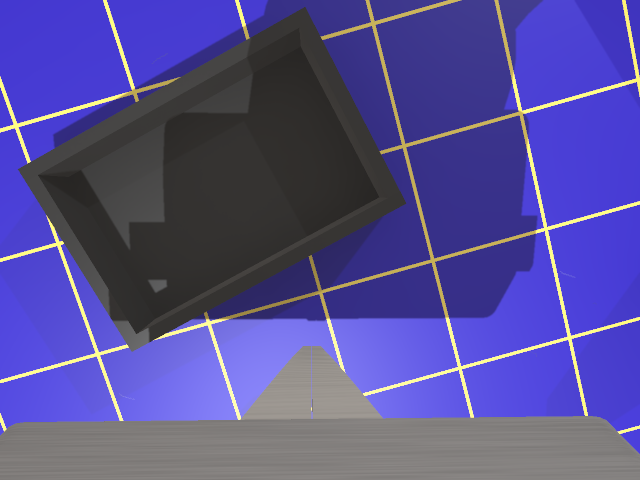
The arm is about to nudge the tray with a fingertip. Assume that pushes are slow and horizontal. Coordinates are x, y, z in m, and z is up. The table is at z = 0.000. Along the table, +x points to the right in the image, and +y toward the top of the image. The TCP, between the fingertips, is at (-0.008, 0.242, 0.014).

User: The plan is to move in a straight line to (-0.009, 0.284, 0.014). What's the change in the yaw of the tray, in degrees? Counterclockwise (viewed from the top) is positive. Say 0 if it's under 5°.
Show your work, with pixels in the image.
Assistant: The push goes from (311, 351) to (305, 215).
In the image, it goes mostly up.
The center of mass is at (223, 187). Projected to the push's height, it's at (218, 186).
The push's line passes right of the center of mass.
Pushing up, right of the center of mass, turns it counterclockwise.
Answer: 13
